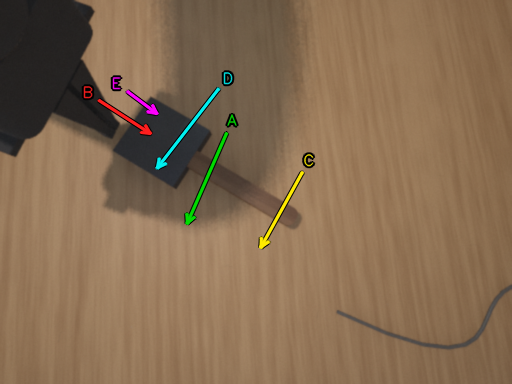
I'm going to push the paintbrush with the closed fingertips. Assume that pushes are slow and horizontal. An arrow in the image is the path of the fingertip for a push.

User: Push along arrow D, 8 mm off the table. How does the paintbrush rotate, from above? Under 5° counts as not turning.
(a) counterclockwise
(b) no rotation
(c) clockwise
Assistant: a

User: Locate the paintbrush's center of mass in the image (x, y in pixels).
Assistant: [190, 158]
